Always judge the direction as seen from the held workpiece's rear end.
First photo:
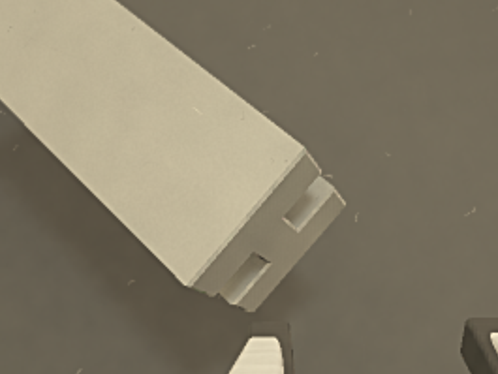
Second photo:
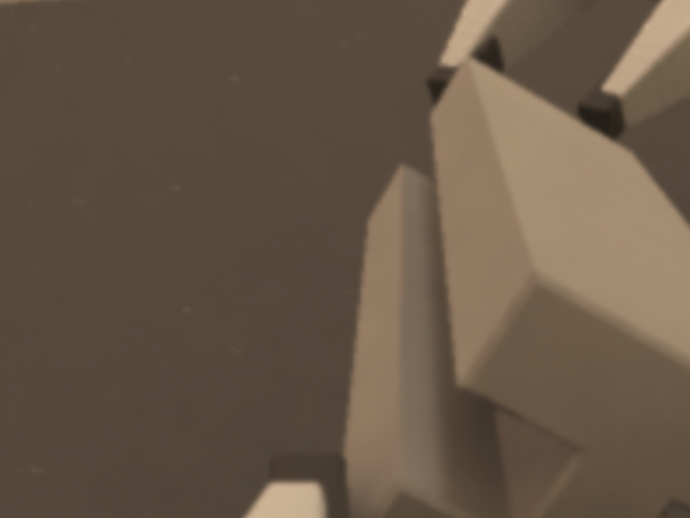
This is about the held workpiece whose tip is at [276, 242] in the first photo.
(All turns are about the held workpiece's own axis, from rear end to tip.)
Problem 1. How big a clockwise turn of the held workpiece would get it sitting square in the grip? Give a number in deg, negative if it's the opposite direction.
-30

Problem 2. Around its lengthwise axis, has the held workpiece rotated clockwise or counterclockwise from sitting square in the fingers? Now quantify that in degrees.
30° clockwise
